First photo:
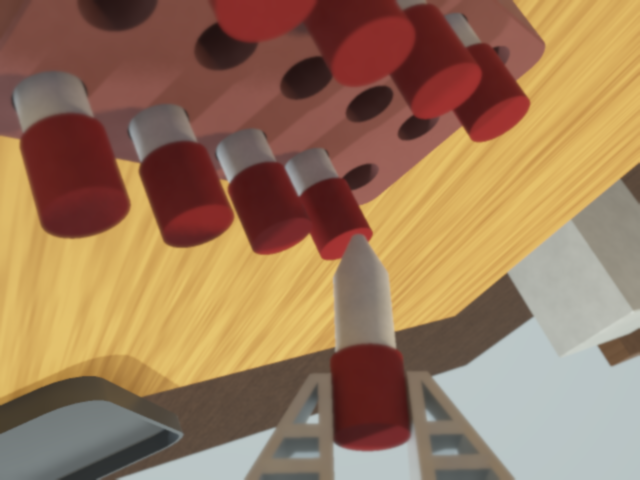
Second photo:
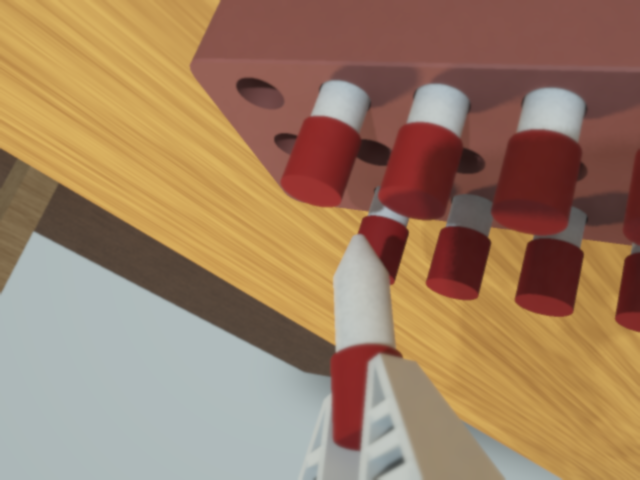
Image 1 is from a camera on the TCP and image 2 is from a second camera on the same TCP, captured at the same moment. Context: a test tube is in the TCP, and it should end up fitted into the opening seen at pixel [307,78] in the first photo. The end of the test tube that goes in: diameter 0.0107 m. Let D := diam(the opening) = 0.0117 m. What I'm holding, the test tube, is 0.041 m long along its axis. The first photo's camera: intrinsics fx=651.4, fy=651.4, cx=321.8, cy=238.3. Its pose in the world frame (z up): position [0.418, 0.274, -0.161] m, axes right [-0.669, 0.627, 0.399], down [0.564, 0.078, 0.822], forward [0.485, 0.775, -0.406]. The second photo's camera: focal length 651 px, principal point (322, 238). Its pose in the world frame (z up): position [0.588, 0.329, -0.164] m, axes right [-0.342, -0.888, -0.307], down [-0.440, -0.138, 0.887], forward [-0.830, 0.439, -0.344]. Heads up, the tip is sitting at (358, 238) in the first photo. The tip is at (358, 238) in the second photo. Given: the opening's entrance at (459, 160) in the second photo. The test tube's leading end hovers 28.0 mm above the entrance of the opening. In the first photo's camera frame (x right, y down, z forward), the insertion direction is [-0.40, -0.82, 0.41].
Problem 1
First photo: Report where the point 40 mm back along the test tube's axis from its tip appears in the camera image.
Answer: (371, 431)

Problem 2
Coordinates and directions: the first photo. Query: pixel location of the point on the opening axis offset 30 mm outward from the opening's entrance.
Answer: (373, 201)

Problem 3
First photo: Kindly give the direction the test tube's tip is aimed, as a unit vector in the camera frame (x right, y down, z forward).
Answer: [-0.02, -0.80, 0.60]

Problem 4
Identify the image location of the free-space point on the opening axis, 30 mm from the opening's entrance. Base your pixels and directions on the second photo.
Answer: (425, 281)

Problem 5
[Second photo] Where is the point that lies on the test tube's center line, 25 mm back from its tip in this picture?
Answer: (365, 349)

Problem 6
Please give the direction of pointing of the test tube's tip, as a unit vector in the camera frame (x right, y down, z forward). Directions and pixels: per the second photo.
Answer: [-0.02, -0.80, 0.60]

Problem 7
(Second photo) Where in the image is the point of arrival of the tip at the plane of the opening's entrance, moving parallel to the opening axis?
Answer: (395, 123)

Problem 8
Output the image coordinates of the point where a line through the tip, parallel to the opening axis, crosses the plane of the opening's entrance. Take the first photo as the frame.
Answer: (304, 133)

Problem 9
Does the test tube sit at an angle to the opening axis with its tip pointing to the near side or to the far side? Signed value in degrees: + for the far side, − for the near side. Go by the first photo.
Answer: +17

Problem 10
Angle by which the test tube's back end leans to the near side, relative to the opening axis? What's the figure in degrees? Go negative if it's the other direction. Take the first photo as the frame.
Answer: +17

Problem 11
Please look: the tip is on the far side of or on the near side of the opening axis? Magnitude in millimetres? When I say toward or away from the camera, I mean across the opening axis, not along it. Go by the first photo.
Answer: Far side, 16.5 mm

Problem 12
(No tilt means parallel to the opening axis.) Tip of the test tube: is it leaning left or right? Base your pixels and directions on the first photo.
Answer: Right.

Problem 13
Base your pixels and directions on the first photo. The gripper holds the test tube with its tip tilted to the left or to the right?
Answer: The tip is tilted to the right.

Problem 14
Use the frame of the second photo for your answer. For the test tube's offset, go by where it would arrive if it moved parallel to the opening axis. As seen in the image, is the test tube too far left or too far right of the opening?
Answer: Too far left

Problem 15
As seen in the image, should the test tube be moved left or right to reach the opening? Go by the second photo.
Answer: Right

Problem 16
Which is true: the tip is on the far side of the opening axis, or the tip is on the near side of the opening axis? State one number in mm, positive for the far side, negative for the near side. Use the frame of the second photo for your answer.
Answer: -7.7

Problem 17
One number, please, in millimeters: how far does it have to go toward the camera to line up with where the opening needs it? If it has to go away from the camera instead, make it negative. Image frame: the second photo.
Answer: -7.7 mm
